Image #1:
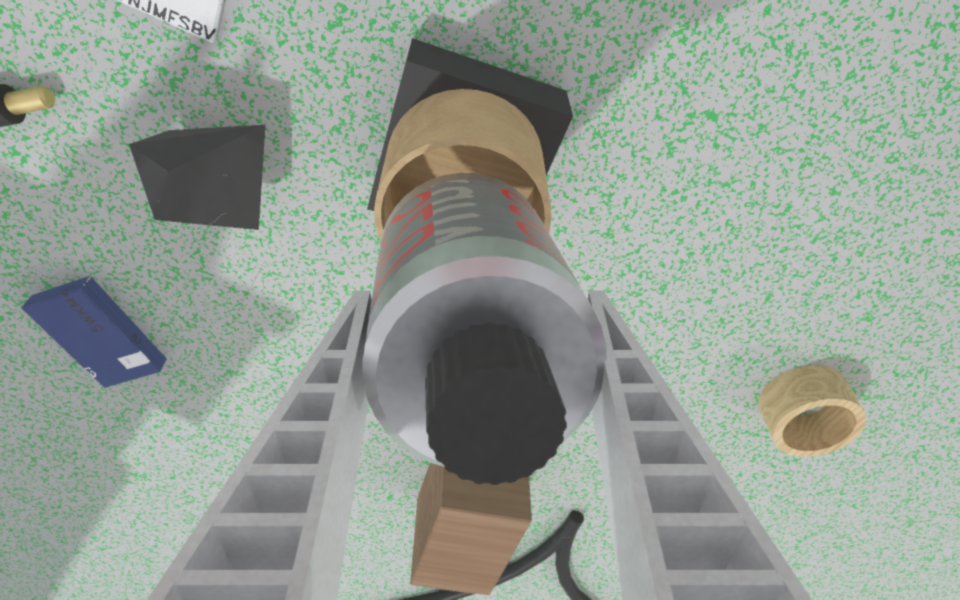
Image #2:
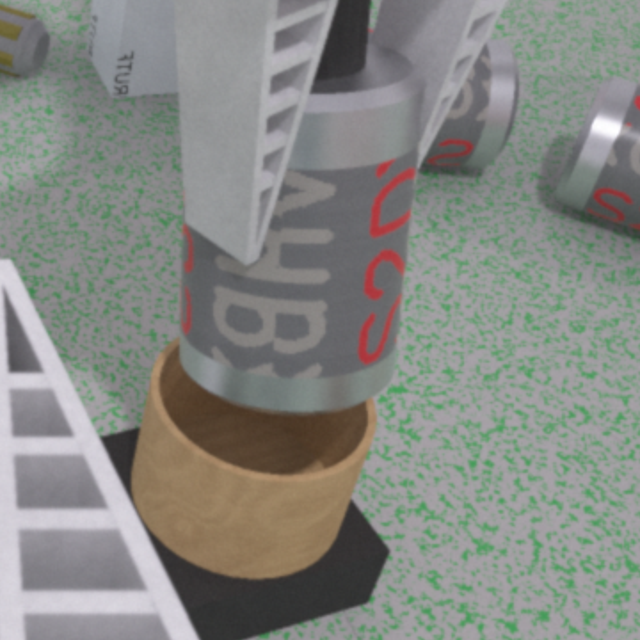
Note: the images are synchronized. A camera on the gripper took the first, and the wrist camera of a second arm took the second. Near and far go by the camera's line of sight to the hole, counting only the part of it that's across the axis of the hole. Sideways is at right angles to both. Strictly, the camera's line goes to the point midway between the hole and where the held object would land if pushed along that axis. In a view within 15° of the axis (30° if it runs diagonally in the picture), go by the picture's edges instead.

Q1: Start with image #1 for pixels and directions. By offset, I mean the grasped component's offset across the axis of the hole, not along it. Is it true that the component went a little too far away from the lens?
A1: Yes

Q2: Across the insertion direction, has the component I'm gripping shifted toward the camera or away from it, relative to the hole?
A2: It has shifted away from the camera.

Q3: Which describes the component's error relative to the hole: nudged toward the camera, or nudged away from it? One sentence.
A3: It's nudged away from the camera.

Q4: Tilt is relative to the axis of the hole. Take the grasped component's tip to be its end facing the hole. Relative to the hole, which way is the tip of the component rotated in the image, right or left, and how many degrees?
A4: Left, 4 degrees

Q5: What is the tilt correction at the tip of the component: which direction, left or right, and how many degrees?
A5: Right, 4°

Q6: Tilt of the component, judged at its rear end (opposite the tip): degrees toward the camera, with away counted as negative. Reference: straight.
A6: 15°
